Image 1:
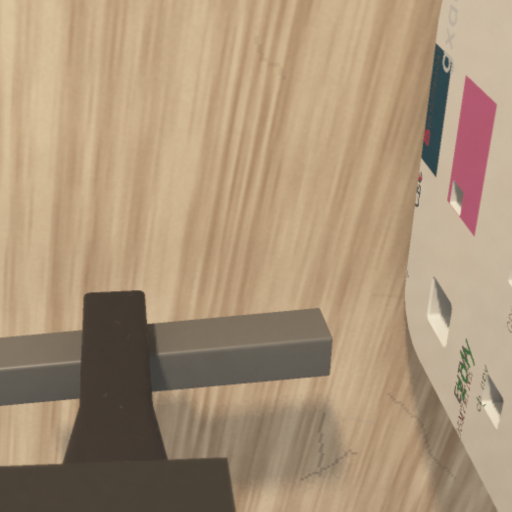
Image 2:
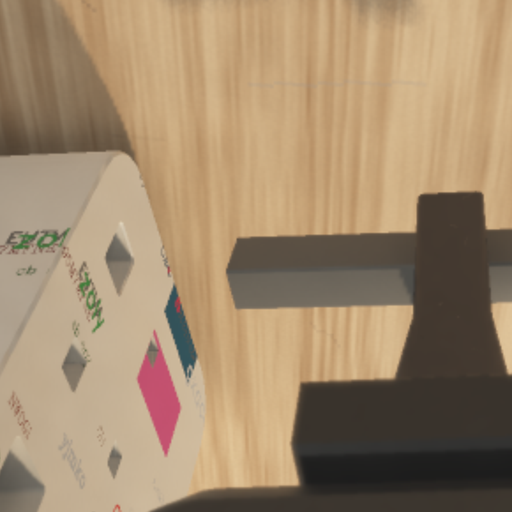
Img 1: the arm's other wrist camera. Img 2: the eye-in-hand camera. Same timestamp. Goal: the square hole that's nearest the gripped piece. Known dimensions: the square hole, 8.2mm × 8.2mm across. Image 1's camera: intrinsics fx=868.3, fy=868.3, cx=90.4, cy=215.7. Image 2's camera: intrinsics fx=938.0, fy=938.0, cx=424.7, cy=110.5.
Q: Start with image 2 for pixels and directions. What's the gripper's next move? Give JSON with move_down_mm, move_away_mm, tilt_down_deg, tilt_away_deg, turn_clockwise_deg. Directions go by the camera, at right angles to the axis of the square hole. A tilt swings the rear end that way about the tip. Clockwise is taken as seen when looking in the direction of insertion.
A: {"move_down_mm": -2.8, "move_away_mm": 4.0, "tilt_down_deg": 0, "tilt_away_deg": 2, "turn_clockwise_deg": -2}
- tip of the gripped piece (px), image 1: (324, 341)
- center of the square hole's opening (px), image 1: (439, 311)
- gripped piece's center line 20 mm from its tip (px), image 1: (197, 353)
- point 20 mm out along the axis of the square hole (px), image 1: (314, 319)
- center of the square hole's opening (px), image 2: (120, 258)
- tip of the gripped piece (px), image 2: (236, 273)
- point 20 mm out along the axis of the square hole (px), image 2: (246, 254)
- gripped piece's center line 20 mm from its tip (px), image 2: (368, 269)
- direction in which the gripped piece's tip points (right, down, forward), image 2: [-0.99, 0.04, 0.10]
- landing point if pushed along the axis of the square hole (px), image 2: (109, 277)
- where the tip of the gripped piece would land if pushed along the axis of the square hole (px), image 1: (449, 333)
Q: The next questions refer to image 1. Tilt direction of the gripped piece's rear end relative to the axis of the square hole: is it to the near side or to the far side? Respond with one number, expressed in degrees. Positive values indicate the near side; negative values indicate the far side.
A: 1
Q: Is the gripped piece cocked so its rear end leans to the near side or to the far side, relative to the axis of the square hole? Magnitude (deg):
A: 1° to the near side
